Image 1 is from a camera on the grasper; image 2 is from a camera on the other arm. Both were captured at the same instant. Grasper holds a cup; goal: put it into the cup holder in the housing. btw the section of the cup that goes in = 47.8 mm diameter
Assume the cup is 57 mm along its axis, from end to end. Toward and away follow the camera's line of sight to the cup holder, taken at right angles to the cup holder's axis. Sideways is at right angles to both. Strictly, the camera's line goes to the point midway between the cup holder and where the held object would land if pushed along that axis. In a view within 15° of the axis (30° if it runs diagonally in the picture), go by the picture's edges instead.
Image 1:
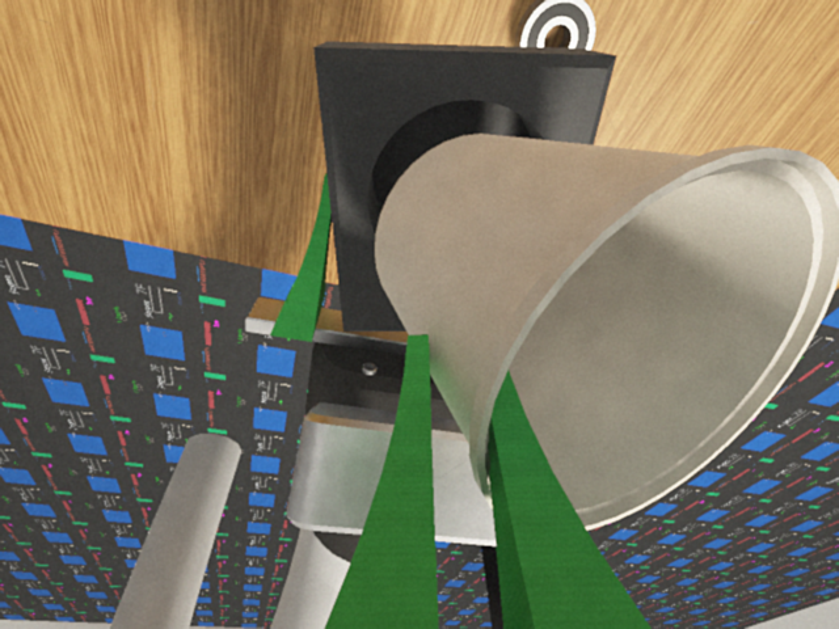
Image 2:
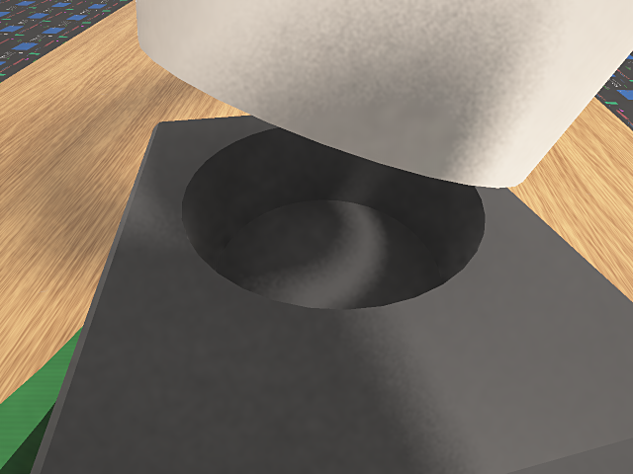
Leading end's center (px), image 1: (470, 241)
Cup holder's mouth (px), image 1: (462, 204)
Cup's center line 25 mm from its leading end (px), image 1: (530, 283)
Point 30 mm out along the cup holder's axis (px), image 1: (480, 258)
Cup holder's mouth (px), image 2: (332, 185)
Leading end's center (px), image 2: (343, 96)
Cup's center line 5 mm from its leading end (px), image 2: (358, 55)
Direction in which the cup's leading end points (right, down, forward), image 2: [-0.30, 0.79, 0.53]
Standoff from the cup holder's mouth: 16.3 mm
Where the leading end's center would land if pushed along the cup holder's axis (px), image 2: (337, 194)
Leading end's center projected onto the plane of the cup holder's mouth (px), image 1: (462, 214)
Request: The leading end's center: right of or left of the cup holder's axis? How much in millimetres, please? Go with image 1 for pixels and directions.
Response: 0.9 mm left
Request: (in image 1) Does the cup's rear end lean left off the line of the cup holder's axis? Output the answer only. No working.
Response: No
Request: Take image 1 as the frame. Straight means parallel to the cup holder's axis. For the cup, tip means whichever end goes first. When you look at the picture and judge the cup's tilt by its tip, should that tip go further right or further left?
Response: The tip should go further right.
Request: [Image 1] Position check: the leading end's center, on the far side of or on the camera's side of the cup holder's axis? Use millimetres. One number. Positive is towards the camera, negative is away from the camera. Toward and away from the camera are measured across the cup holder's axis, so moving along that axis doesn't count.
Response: -2.7
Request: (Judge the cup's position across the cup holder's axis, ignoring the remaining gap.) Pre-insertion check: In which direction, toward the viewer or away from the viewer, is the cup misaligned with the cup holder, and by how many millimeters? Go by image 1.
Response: Away from the viewer, 2.7 mm
